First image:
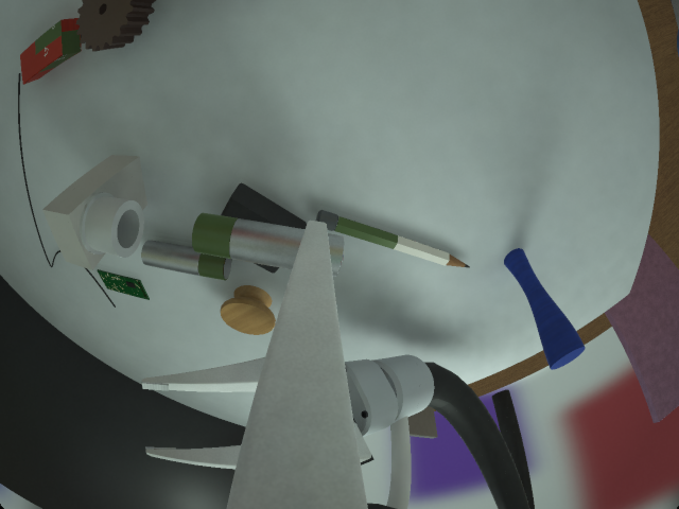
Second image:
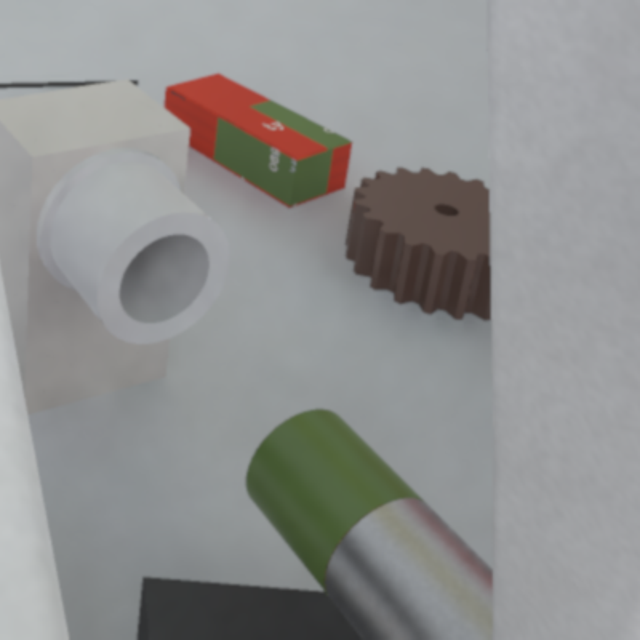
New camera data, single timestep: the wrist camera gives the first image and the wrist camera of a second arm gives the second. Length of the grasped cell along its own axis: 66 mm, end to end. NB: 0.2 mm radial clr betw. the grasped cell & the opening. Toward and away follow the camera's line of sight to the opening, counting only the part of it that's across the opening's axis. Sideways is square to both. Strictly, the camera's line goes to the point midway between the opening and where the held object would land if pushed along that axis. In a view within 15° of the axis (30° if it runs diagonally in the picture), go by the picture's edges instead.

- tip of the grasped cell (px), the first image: (199, 232)
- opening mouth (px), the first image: (128, 229)
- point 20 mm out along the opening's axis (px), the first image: (160, 235)
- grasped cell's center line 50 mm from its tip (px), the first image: (306, 250)
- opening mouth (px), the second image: (165, 279)
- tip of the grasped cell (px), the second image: (295, 457)
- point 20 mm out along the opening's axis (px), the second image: (228, 348)
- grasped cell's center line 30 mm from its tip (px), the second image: (450, 630)
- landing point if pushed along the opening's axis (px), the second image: (162, 308)
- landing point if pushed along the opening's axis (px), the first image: (135, 221)

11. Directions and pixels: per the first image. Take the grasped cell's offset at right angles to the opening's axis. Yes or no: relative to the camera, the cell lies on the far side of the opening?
Yes

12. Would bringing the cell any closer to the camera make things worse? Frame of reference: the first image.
No

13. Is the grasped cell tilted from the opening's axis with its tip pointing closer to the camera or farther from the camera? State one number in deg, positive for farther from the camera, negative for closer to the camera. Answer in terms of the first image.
0
